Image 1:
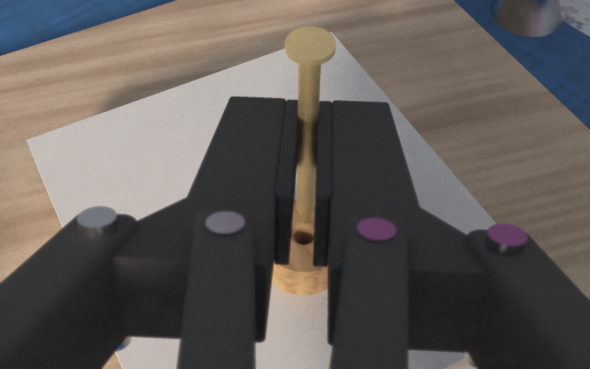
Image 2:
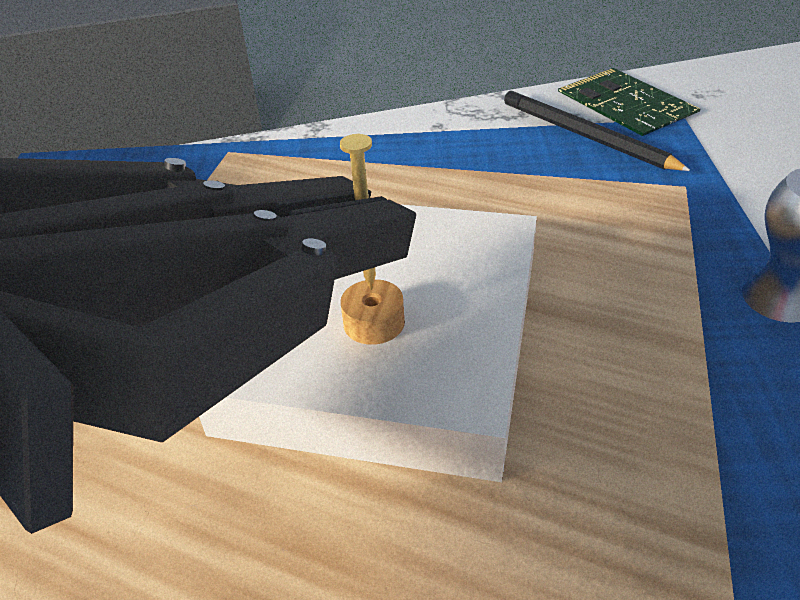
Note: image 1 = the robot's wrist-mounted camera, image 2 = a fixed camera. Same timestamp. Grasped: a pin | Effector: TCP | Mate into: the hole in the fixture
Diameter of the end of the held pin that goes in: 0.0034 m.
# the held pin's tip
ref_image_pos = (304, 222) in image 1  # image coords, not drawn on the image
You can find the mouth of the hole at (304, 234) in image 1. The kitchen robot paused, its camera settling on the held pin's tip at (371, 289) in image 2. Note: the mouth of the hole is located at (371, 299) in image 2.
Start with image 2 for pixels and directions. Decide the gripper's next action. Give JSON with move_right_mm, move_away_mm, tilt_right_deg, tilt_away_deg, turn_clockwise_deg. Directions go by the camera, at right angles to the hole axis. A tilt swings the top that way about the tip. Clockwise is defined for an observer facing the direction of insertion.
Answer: {"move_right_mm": -0.1, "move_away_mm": 0.0, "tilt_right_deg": 0, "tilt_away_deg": 0, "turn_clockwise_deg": 0}
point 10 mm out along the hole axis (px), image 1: (305, 203)
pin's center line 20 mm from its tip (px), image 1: (306, 155)
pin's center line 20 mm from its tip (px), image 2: (365, 230)
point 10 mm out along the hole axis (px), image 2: (369, 271)
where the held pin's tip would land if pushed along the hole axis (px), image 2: (372, 299)
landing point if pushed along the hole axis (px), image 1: (304, 233)
